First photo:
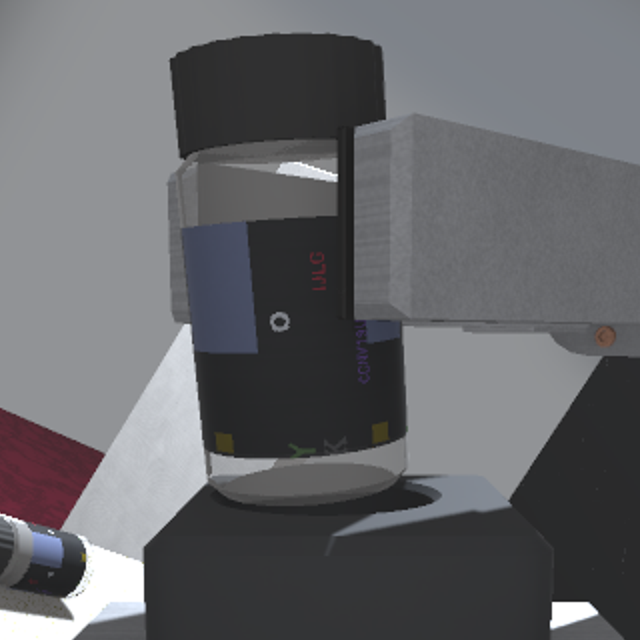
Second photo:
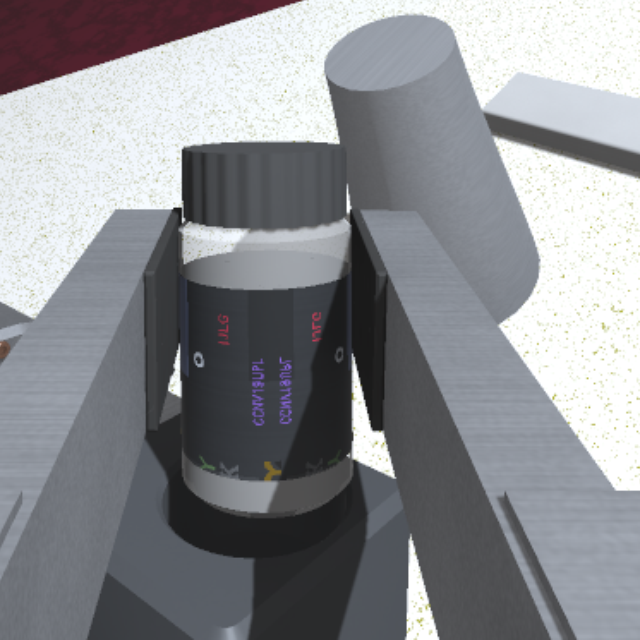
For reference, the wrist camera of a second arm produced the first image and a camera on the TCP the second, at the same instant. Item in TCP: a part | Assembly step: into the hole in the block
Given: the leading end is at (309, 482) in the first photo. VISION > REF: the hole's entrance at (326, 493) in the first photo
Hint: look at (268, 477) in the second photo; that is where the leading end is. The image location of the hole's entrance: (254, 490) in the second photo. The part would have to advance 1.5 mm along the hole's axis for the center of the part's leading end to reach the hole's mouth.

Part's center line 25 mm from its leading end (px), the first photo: (296, 315)
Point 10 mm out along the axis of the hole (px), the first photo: (325, 427)
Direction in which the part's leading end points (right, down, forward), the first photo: [0.06, 0.97, 0.24]
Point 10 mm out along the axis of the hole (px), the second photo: (255, 437)
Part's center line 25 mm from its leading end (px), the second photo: (266, 339)
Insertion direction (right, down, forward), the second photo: [-0.01, 0.99, 0.14]
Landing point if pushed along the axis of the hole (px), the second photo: (268, 485)
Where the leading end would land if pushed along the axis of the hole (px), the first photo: (309, 492)
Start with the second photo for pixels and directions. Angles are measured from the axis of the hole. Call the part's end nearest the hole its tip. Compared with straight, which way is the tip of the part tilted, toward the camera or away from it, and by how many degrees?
Toward the camera, 5.9°
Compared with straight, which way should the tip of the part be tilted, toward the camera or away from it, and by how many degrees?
Away from the camera, 5.9°
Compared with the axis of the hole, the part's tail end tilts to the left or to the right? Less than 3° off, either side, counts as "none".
none
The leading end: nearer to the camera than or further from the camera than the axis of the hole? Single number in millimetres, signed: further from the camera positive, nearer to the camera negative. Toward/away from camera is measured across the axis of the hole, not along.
1
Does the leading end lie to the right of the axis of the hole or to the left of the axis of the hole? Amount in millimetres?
2 mm right
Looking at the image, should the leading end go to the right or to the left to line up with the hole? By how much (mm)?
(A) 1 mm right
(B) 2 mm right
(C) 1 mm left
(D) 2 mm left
D
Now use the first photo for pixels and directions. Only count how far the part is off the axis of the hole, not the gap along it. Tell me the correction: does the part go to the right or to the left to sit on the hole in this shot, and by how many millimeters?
To the right, 3 millimeters
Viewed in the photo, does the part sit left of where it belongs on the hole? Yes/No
Yes
